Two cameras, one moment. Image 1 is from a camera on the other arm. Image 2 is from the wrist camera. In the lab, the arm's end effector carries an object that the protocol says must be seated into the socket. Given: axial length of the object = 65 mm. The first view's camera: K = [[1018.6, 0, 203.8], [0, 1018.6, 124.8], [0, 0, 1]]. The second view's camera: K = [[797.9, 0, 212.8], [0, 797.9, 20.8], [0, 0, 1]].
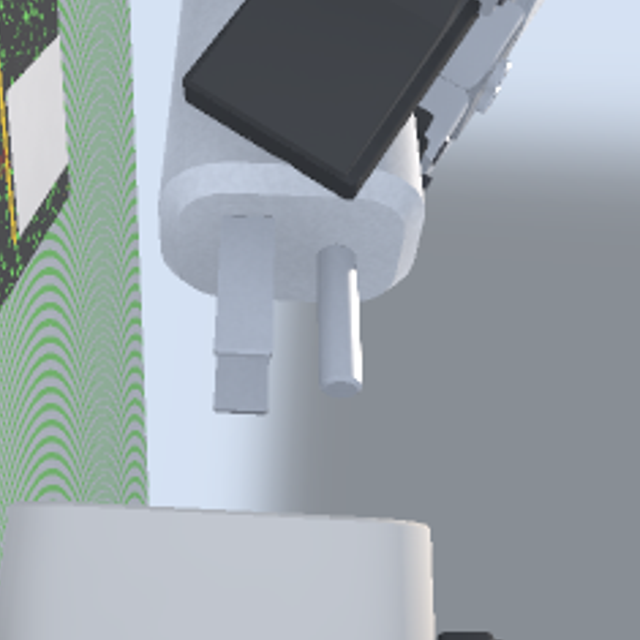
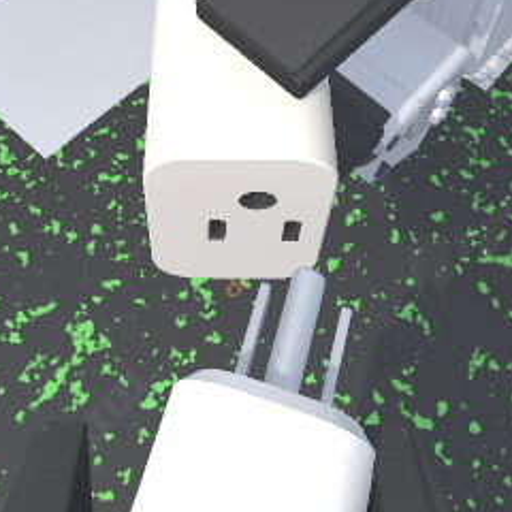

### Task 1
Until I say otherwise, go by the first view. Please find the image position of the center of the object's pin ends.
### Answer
[287, 387]

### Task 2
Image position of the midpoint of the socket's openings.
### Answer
[249, 520]

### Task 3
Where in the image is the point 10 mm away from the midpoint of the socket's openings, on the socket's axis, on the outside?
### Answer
[252, 428]

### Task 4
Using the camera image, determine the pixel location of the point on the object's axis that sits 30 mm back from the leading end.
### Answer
[288, 180]

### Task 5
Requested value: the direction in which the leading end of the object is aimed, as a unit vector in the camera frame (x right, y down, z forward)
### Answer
[-0.06, 0.73, -0.68]

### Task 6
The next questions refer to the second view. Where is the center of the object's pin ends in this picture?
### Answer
[307, 289]

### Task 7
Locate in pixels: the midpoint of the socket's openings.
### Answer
[255, 217]

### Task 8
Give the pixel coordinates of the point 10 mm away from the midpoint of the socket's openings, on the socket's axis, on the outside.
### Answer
[257, 276]

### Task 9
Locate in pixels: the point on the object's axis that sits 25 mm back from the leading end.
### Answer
[261, 466]

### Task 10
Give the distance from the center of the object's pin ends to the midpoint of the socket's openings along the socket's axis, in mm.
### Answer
14 mm

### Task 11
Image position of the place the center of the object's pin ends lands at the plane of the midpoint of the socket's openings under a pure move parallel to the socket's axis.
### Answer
[302, 207]

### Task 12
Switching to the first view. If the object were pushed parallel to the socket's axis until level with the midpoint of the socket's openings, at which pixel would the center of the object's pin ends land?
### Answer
[285, 516]

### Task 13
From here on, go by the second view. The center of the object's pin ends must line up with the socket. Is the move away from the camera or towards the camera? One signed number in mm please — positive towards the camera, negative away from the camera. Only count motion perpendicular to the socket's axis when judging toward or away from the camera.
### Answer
-3

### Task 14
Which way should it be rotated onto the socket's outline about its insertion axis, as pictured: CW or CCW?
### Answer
CW

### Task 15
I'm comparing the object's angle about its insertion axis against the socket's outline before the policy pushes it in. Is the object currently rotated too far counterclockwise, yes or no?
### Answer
Yes.

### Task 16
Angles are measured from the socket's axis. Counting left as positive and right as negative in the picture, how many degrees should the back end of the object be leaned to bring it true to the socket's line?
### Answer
-18°

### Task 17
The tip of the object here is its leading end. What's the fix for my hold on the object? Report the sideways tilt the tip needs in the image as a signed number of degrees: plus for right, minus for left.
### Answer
-18°
